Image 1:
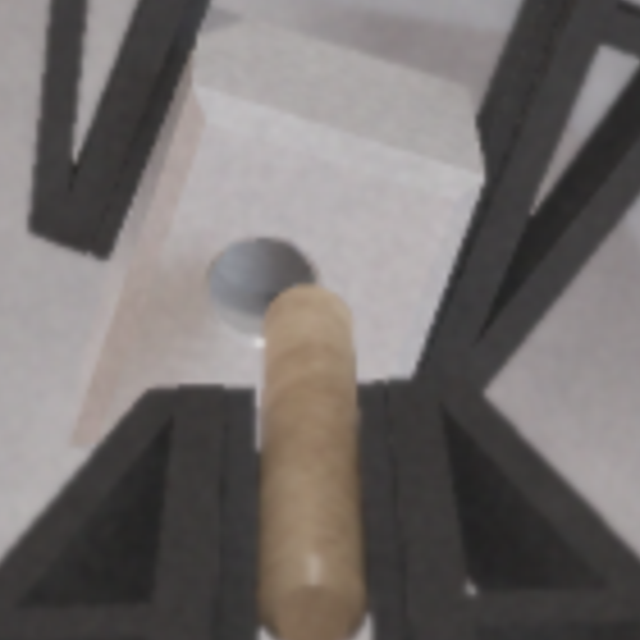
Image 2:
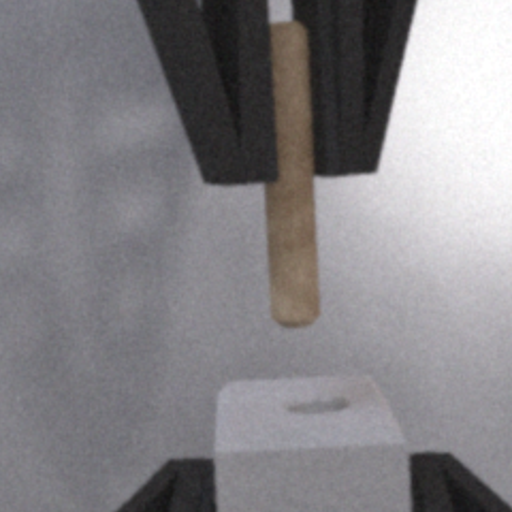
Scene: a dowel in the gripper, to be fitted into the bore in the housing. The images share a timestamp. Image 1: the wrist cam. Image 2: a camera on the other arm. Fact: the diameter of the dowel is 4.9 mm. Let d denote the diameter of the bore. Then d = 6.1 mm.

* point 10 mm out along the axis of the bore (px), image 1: [260, 371]
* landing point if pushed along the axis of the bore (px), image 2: [300, 413]
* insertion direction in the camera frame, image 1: [0.02, -0.21, 0.98]
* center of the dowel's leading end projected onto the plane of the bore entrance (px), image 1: [307, 254]
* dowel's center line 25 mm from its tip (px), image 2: [282, 64]
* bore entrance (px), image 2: [316, 404]
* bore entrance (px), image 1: [263, 291]
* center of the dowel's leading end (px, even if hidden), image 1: [308, 320]
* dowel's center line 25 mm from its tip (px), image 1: [311, 568]
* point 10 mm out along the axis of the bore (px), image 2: [311, 304]
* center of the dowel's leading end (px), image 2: [296, 325]

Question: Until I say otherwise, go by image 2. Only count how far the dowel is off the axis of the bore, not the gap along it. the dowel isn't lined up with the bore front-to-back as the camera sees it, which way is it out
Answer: forward, toward the camera

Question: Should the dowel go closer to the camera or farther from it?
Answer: Farther
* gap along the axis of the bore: 8.6 mm

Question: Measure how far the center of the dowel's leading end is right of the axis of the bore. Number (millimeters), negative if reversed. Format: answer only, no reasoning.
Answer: -1.6

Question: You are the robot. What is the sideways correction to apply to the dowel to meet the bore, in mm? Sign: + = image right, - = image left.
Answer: +1.6 mm

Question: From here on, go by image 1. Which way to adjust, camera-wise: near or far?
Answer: Far.
